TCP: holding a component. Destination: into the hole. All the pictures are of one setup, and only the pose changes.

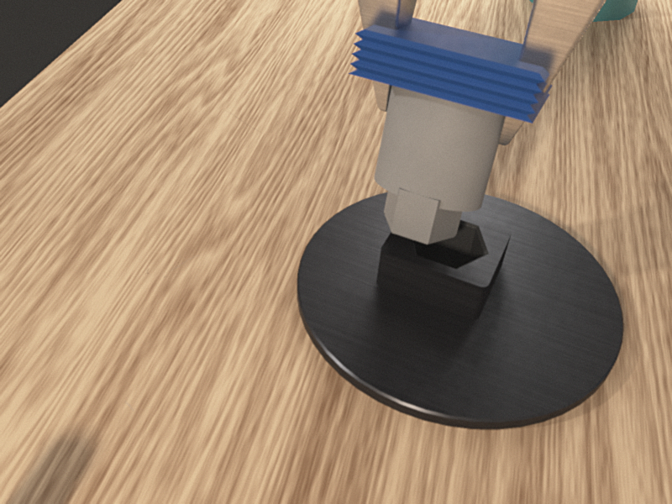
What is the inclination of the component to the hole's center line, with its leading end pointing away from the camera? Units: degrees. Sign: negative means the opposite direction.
-13

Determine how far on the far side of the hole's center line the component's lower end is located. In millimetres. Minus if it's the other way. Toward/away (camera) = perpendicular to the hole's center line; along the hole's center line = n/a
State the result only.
1.0

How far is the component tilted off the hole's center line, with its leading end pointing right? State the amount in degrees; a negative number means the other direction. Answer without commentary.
-2
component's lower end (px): (418, 226)
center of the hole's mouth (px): (447, 239)
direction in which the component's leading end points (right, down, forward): [-0.15, 0.86, 0.49]

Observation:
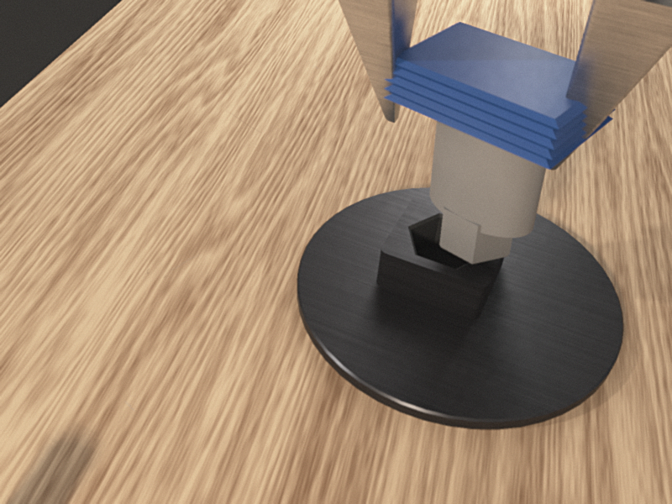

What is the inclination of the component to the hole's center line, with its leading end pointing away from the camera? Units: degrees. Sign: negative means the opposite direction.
0

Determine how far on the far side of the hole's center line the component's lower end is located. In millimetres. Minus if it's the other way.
-1.3

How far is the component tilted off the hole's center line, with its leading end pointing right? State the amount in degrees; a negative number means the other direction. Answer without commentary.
4
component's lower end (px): (475, 240)
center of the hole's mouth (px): (447, 239)
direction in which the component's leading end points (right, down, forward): [0.00, 0.76, 0.65]

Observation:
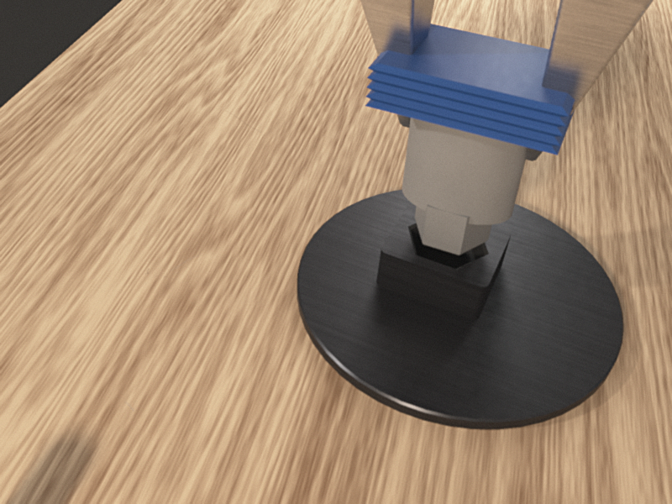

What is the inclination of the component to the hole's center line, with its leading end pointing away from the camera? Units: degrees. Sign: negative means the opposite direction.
0

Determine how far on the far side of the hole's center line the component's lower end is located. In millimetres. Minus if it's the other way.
2.1

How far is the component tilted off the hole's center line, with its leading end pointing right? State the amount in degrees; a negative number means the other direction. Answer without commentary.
2
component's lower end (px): (450, 231)
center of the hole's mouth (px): (447, 239)
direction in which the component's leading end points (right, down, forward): [-0.04, 0.75, 0.66]

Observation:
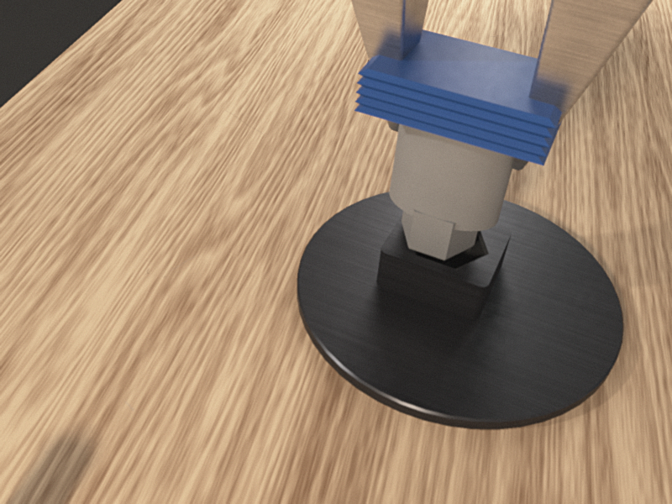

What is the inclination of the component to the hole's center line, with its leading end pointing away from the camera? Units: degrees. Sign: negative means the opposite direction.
0

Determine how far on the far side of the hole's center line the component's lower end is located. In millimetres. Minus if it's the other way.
0.9

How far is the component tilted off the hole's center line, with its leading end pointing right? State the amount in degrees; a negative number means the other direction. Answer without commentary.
0
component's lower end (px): (436, 235)
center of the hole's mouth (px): (447, 239)
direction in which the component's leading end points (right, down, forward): [-0.07, 0.74, 0.67]

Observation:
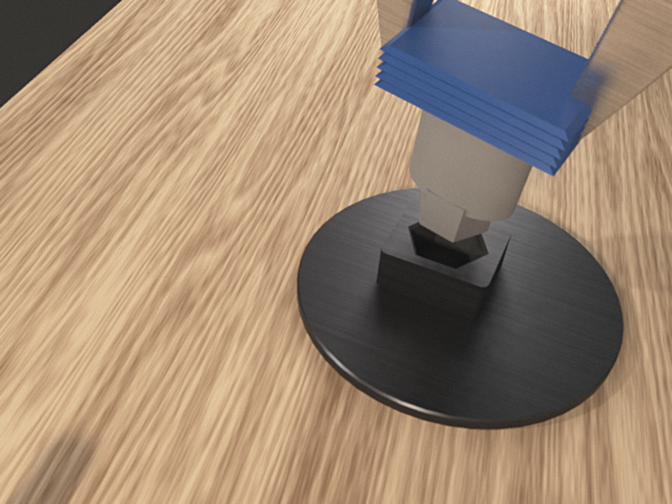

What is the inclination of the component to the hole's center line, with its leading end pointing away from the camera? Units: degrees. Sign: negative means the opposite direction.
8

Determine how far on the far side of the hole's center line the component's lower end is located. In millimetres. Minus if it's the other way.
2.5

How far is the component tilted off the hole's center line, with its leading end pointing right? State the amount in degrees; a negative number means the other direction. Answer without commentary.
-3
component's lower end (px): (452, 214)
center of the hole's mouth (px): (447, 239)
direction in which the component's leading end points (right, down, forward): [-0.09, 0.63, 0.78]

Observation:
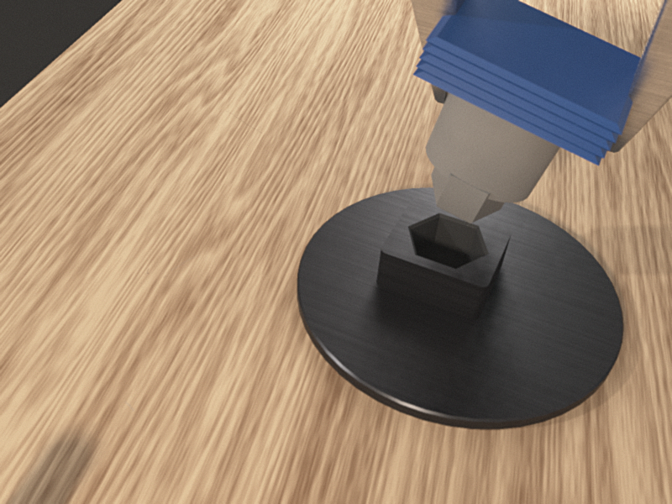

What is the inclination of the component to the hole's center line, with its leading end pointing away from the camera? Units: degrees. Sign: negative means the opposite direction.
10

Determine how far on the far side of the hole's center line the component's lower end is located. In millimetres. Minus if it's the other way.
11.1

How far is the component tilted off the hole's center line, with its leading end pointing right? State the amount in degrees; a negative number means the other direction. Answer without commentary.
-10
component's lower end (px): (464, 194)
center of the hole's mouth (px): (447, 239)
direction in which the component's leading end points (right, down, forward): [-0.20, 0.57, 0.80]

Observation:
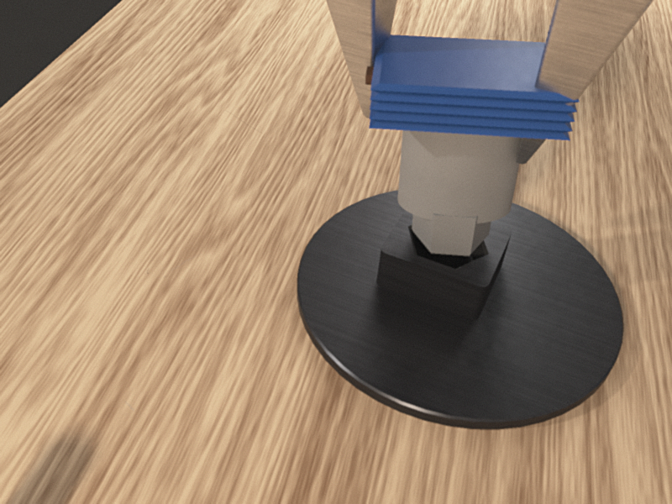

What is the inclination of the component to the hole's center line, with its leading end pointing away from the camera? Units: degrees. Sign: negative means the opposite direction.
-1

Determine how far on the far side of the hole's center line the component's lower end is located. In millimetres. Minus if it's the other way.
2.1

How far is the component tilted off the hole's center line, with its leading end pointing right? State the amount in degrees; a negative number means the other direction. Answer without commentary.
4
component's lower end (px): (449, 234)
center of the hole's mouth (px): (447, 239)
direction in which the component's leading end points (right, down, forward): [0.00, 0.76, 0.64]
